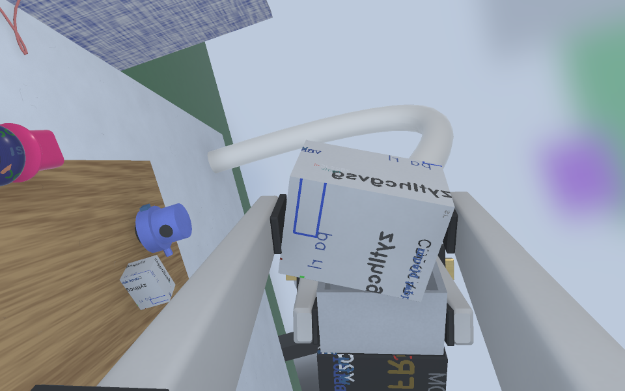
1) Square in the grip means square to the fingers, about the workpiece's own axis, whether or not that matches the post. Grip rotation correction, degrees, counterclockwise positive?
+3°
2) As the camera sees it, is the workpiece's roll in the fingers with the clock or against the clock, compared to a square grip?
with the clock
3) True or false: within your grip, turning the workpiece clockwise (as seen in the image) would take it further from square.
True
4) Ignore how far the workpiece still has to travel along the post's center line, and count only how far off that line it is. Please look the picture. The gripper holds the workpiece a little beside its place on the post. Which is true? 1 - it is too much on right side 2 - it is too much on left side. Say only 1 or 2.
2
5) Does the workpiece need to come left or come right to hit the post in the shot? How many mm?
Right, 8.6 mm
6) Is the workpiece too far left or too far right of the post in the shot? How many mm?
Left, 8.6 mm
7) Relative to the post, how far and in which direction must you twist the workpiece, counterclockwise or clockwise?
Twist it 2° counterclockwise.
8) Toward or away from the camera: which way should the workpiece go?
Away from the camera
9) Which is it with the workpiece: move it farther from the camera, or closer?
Move it farther from the camera, 4.2 mm.
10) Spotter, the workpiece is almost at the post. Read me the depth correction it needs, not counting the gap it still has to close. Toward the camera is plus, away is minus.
-4.2 mm
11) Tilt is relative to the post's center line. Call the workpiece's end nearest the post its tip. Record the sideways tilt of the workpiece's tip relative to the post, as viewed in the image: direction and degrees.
Left, 12°
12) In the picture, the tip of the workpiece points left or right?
left
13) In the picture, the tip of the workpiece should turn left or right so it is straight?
right
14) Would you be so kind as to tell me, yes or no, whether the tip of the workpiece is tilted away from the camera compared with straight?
Yes
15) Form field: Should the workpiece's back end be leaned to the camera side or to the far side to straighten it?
The back end should be leaned 7° to the far side.
